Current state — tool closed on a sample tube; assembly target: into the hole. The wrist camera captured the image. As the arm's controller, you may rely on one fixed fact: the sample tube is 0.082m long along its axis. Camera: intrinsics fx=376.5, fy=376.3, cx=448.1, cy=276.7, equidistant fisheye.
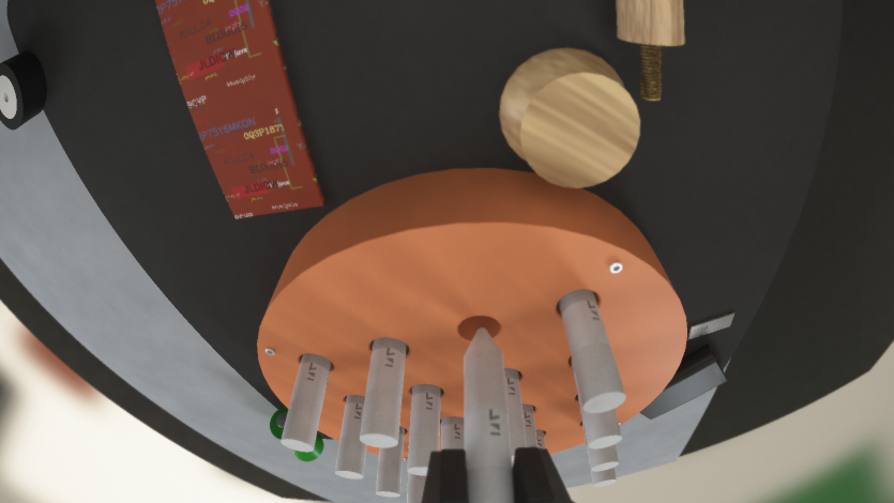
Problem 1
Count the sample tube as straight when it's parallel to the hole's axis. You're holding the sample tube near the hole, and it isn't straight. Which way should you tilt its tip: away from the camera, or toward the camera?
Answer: toward
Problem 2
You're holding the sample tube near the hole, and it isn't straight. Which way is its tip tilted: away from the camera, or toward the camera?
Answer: away
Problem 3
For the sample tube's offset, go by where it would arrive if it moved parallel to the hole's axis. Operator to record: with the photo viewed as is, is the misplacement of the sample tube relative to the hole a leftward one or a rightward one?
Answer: Rightward
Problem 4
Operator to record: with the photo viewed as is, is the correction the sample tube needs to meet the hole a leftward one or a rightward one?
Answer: Leftward
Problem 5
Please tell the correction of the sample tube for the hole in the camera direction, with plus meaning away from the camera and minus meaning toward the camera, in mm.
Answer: +3.5 mm
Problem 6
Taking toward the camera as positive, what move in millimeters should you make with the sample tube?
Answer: -3.5 mm
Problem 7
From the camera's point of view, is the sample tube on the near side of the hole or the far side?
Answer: The near side.
